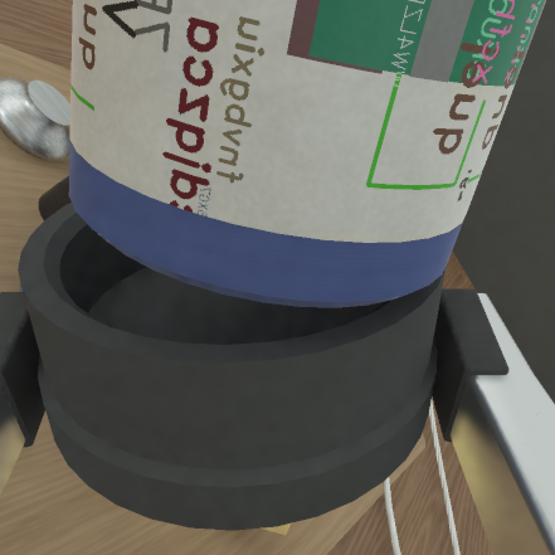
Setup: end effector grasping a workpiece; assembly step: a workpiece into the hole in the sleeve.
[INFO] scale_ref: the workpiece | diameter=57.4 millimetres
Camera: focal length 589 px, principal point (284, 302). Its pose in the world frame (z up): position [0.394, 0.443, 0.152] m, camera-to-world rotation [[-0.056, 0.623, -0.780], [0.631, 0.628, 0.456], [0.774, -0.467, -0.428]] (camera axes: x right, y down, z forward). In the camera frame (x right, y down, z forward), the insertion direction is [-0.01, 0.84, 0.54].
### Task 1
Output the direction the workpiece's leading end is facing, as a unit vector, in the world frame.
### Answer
[0.17, 0.63, -0.76]

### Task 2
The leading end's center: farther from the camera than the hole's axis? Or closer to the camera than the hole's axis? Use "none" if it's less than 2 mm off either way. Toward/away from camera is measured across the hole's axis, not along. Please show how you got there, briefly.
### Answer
Leading end at (263, 217), hole at (237, 234)
Gap along the axis ≈ 6.2 mm
Pushed straight in, it lands at (264, 252)
Its miss has a component of 19.4 px closer to the camera
Scale that way ≈ 2.75 px/mm
Offset = 19.4 / 2.75 = 7.1 mm
Answer: closer

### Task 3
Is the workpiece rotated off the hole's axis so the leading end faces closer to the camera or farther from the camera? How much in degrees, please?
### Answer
closer, 3°

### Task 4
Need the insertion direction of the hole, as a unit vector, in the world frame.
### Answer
[0.10, 0.77, -0.63]

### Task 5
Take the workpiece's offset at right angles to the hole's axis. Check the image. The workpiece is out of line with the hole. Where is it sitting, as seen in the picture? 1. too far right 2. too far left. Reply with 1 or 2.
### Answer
1

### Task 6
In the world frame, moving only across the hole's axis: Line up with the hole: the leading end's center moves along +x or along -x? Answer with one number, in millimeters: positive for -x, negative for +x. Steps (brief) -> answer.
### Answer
Move right ≈ -4.4 mm, along [-0.12, 0.64, 0.76]
Move farther from the camera ≈ 7.1 mm, along [-0.99, 0.00, -0.15]
x: -4.4 × -0.12 + 7.1 × -0.99 = -6.5 mm
Answer: +6.5

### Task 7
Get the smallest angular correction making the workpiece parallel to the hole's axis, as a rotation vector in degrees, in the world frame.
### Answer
[11, 2, 4]

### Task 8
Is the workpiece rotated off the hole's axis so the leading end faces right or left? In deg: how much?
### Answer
left, 11°

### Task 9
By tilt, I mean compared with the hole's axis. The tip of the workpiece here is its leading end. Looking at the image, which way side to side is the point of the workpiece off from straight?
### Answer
Left

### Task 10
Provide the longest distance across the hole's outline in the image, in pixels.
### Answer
353 px

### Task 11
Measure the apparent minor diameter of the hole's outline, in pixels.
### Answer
161 px

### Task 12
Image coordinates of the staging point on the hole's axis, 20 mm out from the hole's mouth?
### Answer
(232, 116)

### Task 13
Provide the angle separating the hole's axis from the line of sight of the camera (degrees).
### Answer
64°

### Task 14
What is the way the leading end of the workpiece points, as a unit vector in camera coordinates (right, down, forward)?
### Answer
[-0.20, 0.85, 0.48]
